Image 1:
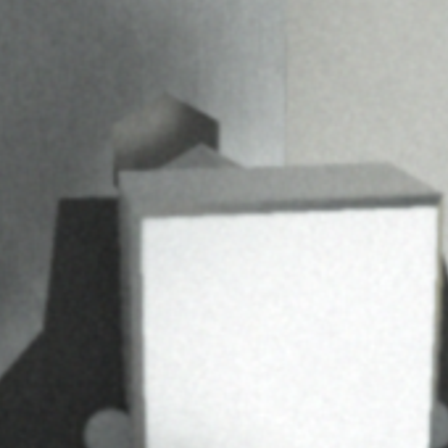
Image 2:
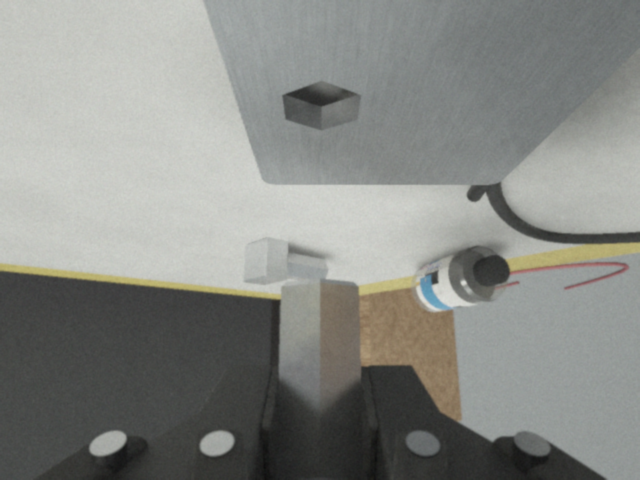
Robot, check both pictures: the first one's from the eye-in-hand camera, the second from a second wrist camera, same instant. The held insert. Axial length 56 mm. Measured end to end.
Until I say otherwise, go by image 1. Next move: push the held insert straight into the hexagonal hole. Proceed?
Yes. It's lined up and straight, so push it straight in.
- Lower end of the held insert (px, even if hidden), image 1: (200, 210)
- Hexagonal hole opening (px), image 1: (166, 154)
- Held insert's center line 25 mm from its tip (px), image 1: (229, 258)
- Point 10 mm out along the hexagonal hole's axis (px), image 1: (172, 164)
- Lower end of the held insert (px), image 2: (320, 284)
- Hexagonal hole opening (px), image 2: (321, 108)
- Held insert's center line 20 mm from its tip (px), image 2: (320, 386)
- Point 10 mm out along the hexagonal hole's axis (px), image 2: (321, 146)
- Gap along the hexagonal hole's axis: 42 mm
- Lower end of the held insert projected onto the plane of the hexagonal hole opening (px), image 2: (320, 106)
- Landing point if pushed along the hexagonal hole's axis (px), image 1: (168, 157)
